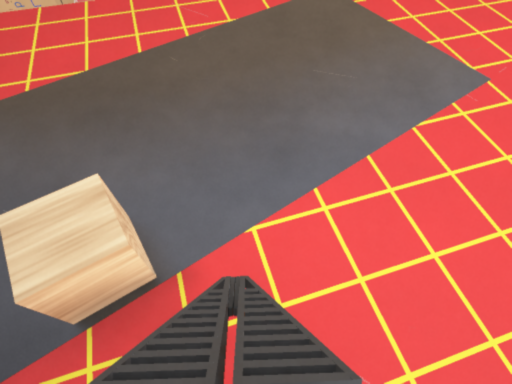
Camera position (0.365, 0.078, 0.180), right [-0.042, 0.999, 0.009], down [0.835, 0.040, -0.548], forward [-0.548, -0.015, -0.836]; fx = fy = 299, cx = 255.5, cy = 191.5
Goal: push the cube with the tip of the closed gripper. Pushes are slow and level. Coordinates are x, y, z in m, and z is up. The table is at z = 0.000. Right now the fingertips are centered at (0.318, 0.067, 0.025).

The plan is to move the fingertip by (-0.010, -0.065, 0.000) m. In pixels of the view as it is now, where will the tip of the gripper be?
(117, 256)

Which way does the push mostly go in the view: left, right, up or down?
left

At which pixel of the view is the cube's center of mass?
(85, 249)

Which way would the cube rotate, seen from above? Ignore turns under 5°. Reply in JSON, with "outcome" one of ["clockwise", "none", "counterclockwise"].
{"outcome": "none"}
